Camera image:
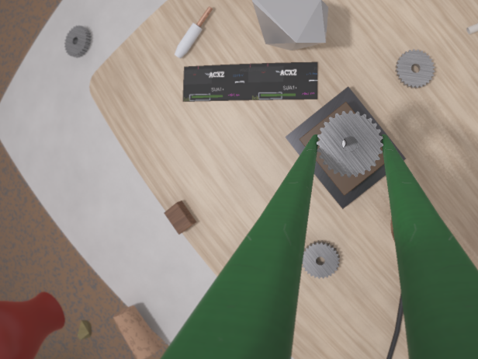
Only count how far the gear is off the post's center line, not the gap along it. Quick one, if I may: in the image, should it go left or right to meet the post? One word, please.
left
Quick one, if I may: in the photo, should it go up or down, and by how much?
Down, 1.0 mm
